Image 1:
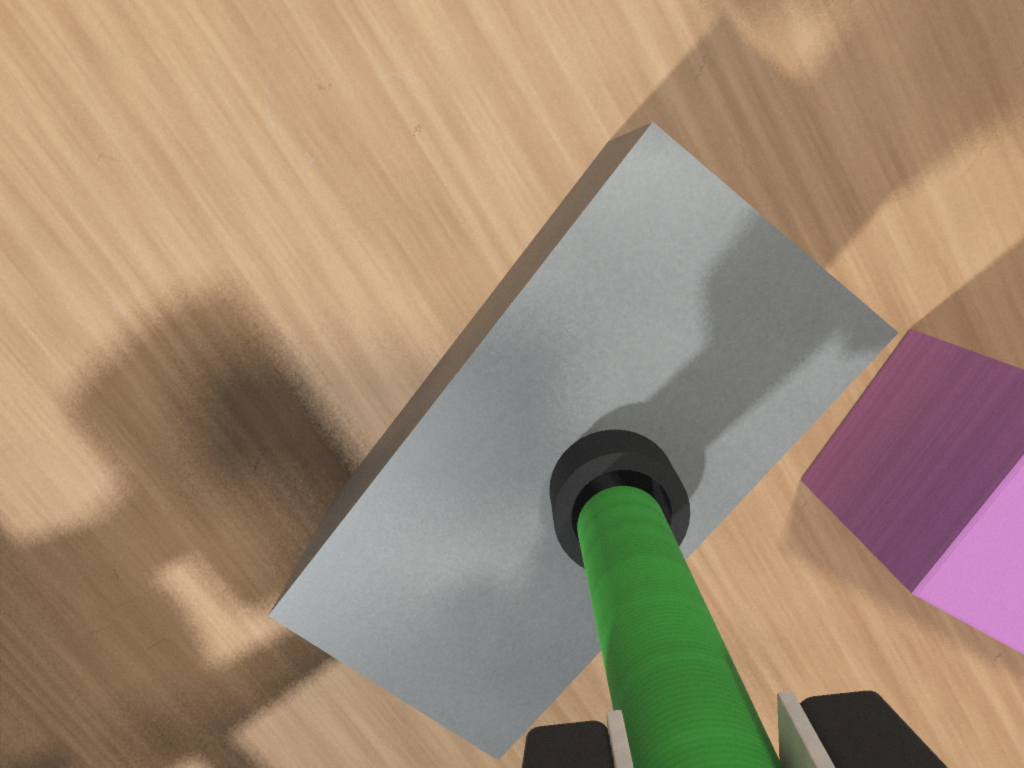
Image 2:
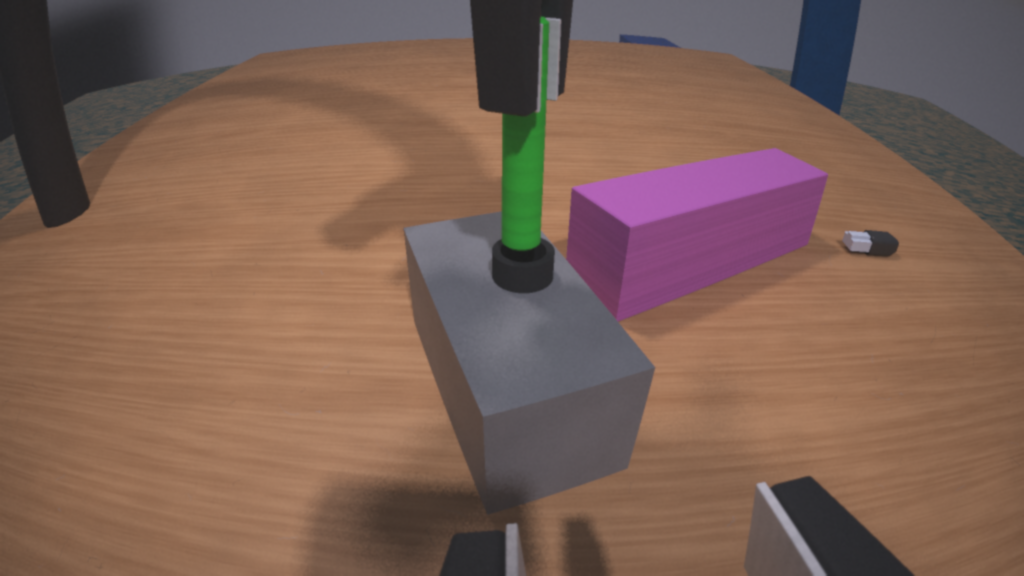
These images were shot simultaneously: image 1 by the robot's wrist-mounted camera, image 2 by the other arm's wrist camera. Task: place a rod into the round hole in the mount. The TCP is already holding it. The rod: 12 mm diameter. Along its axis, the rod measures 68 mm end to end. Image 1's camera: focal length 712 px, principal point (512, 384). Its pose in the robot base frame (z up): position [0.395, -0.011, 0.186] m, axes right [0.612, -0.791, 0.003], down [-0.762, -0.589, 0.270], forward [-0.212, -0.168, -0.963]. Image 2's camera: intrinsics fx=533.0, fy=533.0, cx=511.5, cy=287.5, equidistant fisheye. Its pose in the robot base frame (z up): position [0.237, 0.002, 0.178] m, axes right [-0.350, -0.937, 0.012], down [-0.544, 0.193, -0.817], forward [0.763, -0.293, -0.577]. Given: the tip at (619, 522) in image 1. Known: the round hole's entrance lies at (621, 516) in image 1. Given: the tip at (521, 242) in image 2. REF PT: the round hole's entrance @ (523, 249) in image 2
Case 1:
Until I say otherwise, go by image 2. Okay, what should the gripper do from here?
It's lined up and straight, so slide it straight in.
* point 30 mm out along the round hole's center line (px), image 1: (665, 647)
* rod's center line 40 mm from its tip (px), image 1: (690, 736)
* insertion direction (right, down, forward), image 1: [0.00, -0.27, 0.96]
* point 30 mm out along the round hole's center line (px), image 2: (525, 160)
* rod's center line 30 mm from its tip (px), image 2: (523, 151)
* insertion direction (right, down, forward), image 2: [-0.01, 0.82, 0.58]
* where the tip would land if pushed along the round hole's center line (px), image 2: (520, 250)
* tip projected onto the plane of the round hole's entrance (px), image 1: (616, 513)
